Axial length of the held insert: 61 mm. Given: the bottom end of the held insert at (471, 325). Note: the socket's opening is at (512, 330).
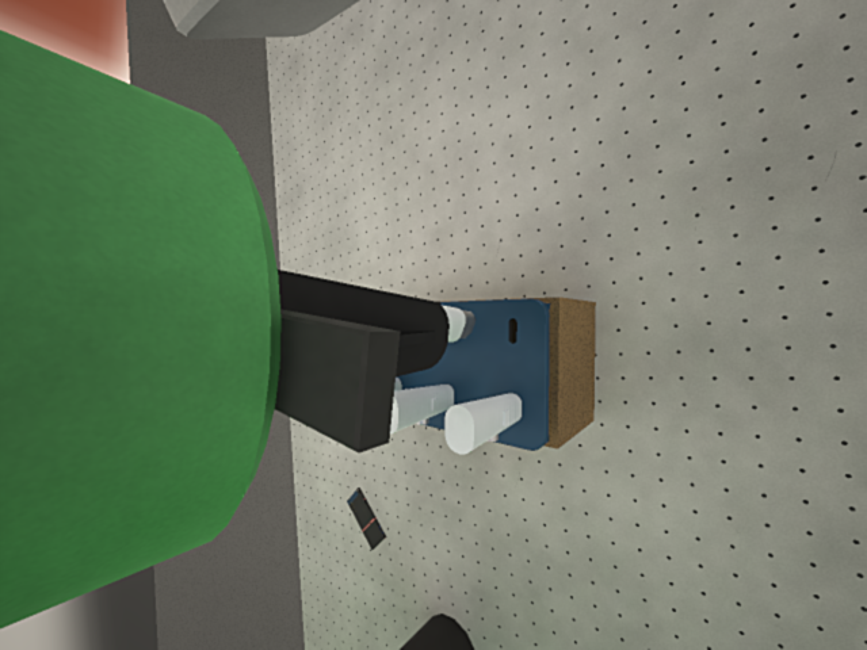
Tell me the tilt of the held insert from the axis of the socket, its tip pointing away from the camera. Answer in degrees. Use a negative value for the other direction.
0.6
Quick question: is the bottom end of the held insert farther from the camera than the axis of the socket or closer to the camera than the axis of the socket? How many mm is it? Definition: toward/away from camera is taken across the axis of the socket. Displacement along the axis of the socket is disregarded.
Farther, 6 mm
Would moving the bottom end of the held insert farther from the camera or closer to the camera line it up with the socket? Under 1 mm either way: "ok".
Closer
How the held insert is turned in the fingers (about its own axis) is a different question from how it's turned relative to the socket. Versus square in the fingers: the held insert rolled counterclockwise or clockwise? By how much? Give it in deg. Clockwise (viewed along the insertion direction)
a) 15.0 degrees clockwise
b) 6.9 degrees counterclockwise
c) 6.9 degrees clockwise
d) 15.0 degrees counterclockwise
a
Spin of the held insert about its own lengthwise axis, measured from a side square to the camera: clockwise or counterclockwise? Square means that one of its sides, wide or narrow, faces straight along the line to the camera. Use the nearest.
Clockwise
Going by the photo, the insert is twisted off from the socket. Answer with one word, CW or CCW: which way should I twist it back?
CCW
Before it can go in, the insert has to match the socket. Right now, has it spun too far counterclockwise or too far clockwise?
clockwise
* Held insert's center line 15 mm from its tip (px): (452, 324)
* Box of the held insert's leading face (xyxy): [466, 316, 475, 333]
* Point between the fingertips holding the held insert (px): (418, 329)
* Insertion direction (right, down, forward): [0.63, -0.02, 0.78]
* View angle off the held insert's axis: 32.1 degrees
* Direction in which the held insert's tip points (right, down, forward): [0.62, 0.00, 0.79]
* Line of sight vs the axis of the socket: 26.3 degrees
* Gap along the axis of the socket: 28 mm
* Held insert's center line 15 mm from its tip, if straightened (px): (451, 325)
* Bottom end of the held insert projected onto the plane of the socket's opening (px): (501, 324)
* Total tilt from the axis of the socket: 1.4 degrees
